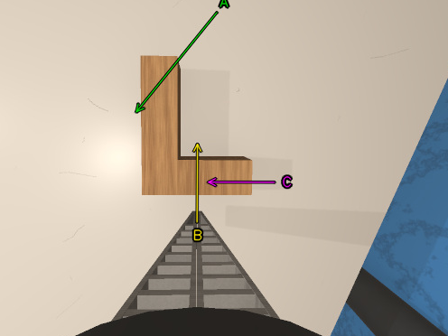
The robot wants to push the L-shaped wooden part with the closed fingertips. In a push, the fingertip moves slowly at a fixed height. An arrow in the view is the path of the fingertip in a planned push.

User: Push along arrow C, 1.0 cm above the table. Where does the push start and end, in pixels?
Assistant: From [274, 182] to [208, 182]

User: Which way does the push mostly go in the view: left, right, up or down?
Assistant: left

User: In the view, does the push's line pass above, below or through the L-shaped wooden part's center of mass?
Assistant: Below it

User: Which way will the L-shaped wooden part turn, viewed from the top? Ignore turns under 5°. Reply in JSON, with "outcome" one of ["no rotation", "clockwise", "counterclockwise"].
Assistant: {"outcome": "clockwise"}
